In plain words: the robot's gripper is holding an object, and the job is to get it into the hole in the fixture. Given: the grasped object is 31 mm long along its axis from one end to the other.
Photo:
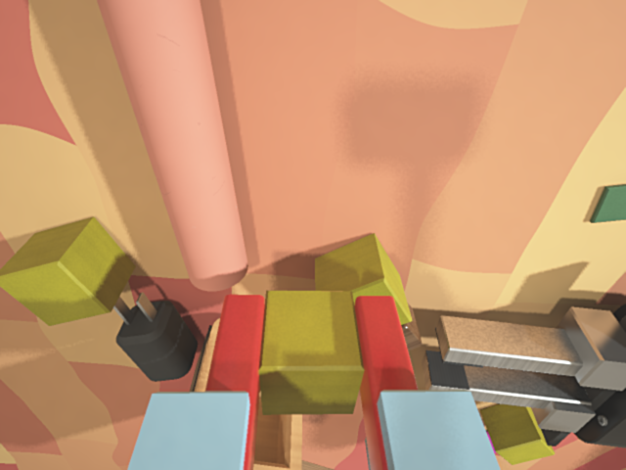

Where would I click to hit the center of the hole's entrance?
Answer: x=252, y=416
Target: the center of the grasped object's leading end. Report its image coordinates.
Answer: x=307, y=373
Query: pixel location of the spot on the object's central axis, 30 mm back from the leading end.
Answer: x=310, y=326
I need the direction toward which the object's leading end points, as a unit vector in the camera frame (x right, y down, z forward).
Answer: [-0.05, 0.77, 0.63]
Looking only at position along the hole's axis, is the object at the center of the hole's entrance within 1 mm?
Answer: No
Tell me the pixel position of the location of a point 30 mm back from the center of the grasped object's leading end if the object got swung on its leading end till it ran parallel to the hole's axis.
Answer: x=338, y=329
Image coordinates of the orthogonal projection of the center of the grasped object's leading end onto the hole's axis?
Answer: x=282, y=367
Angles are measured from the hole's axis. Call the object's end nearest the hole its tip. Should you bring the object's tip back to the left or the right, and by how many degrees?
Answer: The left, 19°
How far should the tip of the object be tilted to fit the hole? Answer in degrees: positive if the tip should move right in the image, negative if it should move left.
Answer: -19°
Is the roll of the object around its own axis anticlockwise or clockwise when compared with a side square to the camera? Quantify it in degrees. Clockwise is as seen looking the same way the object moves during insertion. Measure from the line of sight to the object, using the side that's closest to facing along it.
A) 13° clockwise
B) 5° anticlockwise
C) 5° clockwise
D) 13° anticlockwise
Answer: B
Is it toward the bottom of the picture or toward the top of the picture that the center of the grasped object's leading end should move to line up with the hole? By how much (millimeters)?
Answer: Up, 0.4 mm
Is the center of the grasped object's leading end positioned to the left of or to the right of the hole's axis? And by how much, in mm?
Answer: Right, 10.1 mm
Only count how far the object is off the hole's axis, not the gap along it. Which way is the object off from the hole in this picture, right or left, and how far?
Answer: Right, 10.1 mm
